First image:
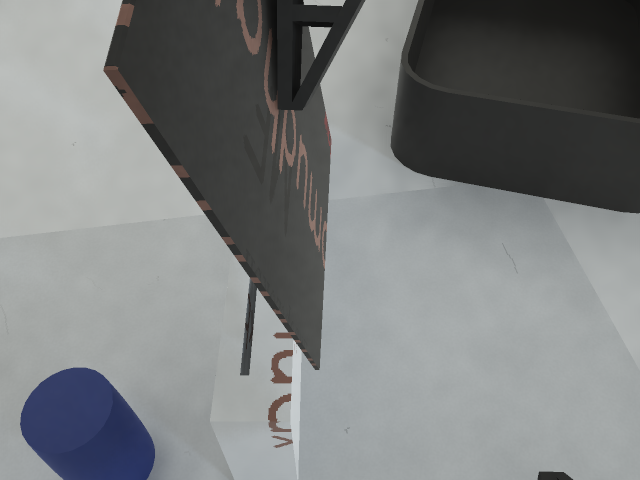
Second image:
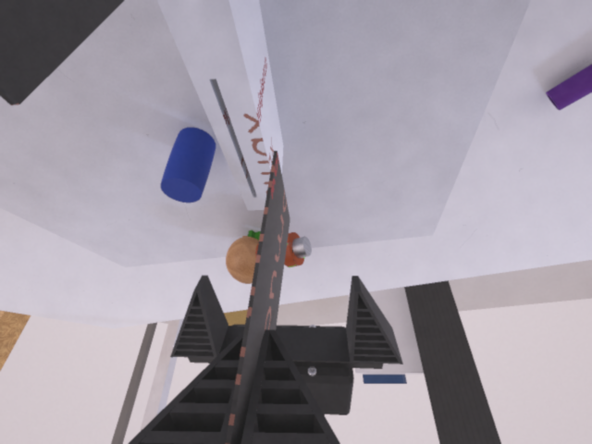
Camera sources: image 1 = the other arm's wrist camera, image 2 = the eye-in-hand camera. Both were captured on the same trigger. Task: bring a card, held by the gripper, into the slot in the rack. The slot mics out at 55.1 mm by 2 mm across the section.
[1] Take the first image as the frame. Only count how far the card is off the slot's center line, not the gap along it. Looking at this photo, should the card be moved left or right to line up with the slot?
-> It should be moved left.

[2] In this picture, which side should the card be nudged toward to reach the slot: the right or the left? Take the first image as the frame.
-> It should be nudged toward the left.

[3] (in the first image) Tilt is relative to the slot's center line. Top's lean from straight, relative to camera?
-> 13.4° toward the camera.

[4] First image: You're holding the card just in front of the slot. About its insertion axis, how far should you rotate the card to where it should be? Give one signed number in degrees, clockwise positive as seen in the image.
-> -3.9°

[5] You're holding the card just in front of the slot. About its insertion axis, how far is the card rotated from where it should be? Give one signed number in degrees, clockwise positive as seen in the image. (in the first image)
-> +3.9°

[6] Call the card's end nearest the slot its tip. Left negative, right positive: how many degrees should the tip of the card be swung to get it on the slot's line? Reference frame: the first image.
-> -8.9°

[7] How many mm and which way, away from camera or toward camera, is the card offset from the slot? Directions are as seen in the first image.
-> 7 mm toward the camera.

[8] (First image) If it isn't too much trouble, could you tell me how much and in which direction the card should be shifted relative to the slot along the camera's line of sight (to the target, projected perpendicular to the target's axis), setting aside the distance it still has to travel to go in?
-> 7 mm away from the camera

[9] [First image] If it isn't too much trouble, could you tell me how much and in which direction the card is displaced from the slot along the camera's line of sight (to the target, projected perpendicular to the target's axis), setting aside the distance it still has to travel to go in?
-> 7 mm toward the camera
